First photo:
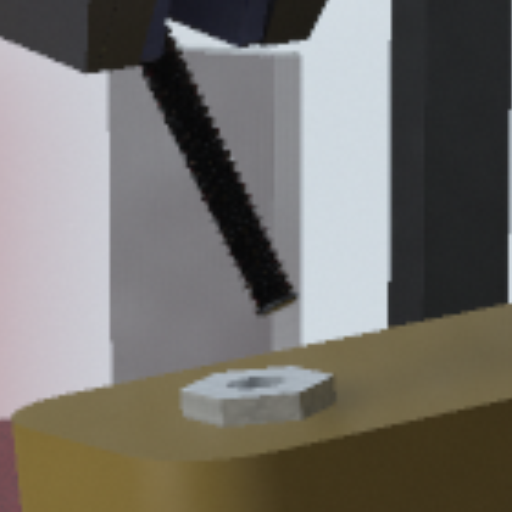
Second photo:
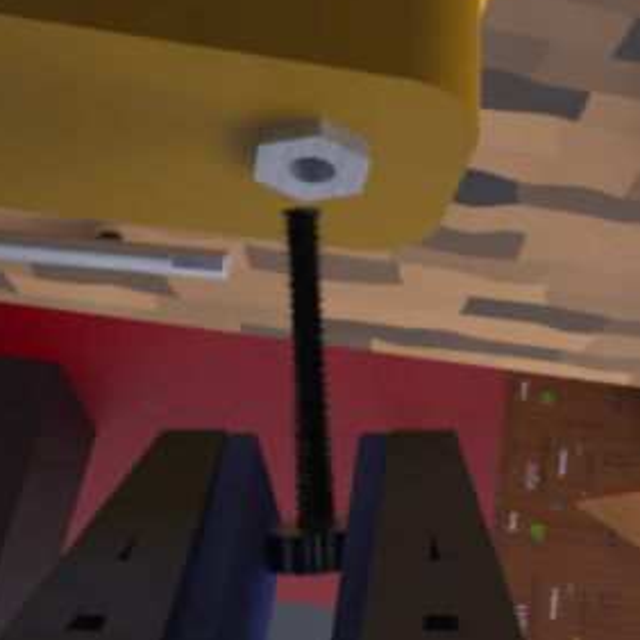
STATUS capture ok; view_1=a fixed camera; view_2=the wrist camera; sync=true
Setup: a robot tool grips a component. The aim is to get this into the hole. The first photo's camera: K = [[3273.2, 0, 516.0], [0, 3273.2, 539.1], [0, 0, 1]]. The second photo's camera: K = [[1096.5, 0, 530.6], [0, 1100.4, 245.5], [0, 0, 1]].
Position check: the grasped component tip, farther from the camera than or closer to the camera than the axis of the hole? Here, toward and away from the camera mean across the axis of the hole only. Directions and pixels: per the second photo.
closer
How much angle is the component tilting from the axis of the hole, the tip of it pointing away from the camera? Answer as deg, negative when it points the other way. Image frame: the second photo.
-25.0
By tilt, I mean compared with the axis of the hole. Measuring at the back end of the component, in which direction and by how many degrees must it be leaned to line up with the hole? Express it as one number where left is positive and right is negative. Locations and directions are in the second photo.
+7.5°
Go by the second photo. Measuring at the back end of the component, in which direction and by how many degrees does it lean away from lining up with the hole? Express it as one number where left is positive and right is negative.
-7.5°
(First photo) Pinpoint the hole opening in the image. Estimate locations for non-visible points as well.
(257, 382)
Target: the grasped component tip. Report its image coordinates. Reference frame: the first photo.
(279, 307)
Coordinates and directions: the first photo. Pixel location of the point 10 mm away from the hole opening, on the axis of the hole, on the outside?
(242, 220)
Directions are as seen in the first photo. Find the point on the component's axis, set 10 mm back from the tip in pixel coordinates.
(207, 158)
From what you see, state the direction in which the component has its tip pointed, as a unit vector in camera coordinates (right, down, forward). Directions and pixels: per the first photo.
[0.43, 0.90, 0.00]
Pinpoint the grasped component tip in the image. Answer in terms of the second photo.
(301, 209)
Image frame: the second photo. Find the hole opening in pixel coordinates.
(311, 170)
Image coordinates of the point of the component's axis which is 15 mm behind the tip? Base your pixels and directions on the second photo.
(311, 419)
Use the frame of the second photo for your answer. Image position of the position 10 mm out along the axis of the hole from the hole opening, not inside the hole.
(301, 288)
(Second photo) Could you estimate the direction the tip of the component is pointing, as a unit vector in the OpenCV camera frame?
[-0.06, -1.00, 0.05]
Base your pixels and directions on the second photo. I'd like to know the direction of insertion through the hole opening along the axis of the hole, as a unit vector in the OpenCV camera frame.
[-0.02, -0.88, 0.48]
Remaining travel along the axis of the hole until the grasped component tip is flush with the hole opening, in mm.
4.8 mm
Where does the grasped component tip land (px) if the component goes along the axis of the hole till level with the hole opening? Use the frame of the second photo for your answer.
(306, 153)
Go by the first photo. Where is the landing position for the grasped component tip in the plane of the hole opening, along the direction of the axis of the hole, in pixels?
(286, 385)
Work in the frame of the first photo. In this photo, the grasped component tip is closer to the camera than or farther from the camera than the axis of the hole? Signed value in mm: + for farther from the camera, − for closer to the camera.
-1.6
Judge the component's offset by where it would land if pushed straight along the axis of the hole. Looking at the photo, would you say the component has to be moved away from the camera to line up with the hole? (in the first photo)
Yes
